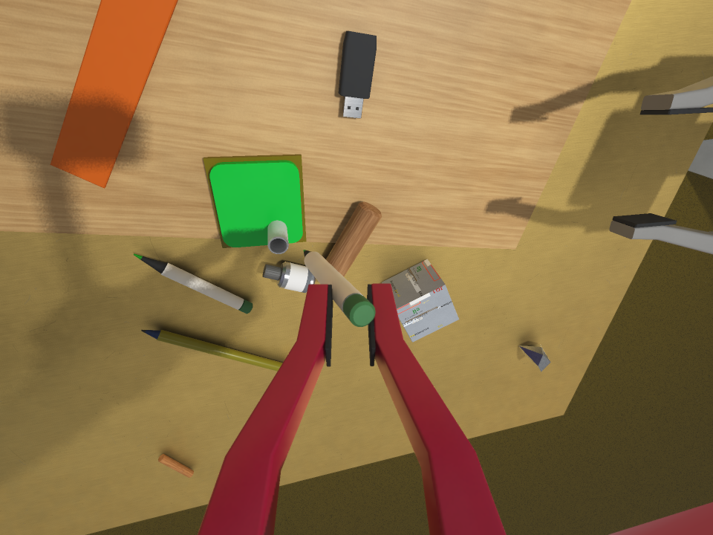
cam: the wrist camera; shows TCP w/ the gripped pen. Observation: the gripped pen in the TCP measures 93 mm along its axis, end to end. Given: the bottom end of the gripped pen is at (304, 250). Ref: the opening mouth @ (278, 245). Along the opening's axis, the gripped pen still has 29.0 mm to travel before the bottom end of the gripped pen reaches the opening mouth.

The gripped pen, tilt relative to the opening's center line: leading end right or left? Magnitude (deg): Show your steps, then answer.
Leading end at (304, 250)
50 mm back along its center line: (328, 277)
If it were straight, that would be at (313, 305)
The difference has a component of 17.0 px right
At about 2.16 px/mm, that's 17.0 / 2.16 = 7.9 mm
Its rear end leans asin(7.9 / 50) = 9° that way, so its leading end points left
So: left, 9 deg
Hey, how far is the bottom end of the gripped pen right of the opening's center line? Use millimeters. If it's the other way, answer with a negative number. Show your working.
Leading end at (304, 250), opening at (278, 245)
Gap along the axis ≈ 29.0 mm
Pushed straight in, it lands at (300, 227)
Its miss has a component of 23.8 px right
Scale that way ≈ 1.54 px/mm
Offset = 23.8 / 1.54 = 15.5 mm
So: 15.5
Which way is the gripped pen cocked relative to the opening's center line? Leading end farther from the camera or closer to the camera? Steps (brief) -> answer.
Leading end at (304, 250)
50 mm back along its center line: (328, 277)
If it were straight, that would be at (313, 305)
The difference has a component of 22.9 px closer to the camera
At about 1.7 px/mm, that's 22.9 / 1.7 = 13.5 mm
Its rear end leans asin(13.5 / 50) = 16° that way, so its leading end points farther from the camera
So: farther
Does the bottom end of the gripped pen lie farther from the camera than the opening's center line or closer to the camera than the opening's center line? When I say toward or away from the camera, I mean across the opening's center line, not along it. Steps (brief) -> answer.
Leading end at (304, 250), opening at (278, 245)
Gap along the axis ≈ 29.0 mm
Pushed straight in, it lands at (300, 227)
Its miss has a component of 16.1 px closer to the camera
Scale that way ≈ 1.34 px/mm
Offset = 16.1 / 1.34 = 12.0 mm
So: closer
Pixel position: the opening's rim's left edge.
(269, 246)
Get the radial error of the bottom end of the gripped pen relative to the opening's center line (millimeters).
19.6 mm
